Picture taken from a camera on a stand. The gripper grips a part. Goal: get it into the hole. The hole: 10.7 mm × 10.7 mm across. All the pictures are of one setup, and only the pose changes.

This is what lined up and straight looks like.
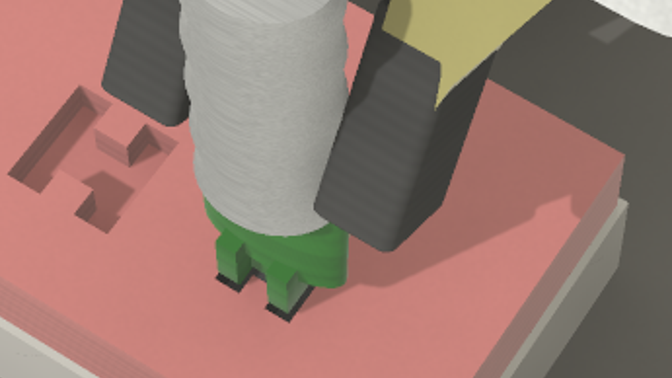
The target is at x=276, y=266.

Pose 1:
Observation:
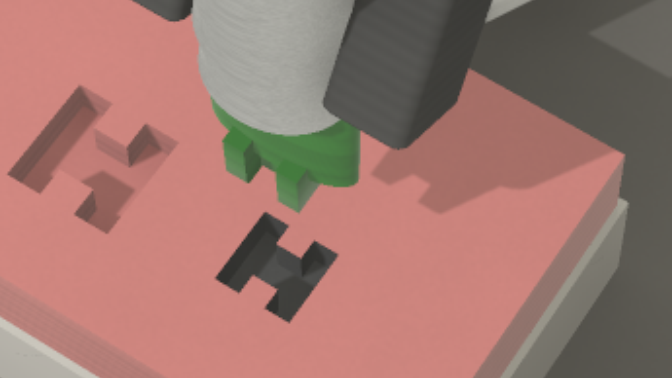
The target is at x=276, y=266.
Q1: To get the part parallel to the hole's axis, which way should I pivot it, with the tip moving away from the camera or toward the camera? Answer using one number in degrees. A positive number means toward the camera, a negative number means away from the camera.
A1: 2
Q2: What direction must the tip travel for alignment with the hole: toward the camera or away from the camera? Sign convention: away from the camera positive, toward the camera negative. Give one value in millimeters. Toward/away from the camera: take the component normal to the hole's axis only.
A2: -4.5
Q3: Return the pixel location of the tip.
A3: x=287, y=160
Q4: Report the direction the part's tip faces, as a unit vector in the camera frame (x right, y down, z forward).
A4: [-0.01, 0.50, 0.87]

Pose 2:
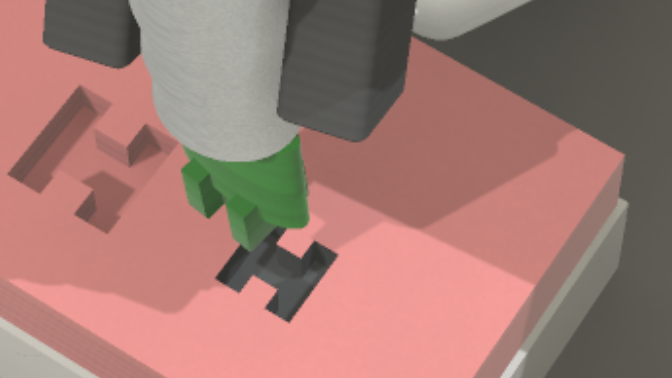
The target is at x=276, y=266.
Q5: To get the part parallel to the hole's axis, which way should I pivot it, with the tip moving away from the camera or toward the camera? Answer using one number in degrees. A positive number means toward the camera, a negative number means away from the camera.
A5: -3
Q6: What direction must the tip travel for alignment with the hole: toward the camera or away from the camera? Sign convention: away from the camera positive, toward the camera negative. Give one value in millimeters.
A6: -4.0
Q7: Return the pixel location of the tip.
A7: x=249, y=201
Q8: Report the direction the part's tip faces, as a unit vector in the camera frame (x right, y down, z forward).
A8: [0.05, 0.57, 0.82]

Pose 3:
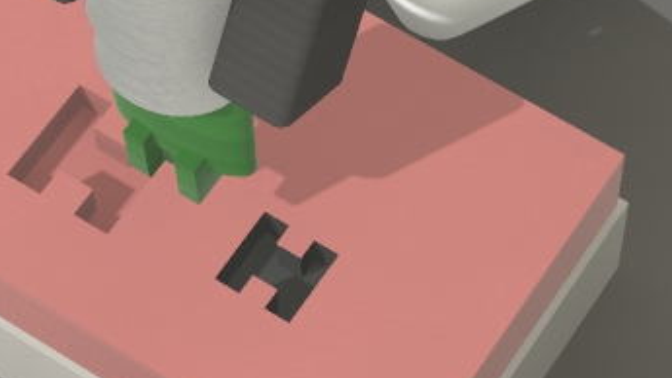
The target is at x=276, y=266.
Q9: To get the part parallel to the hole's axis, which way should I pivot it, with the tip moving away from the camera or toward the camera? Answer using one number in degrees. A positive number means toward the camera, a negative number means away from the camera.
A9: -1
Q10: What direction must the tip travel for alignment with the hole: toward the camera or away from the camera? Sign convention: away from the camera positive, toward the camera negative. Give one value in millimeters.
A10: -9.8
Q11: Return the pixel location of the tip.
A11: x=189, y=155
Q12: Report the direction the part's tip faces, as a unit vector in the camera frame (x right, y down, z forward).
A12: [0.01, 0.55, 0.83]
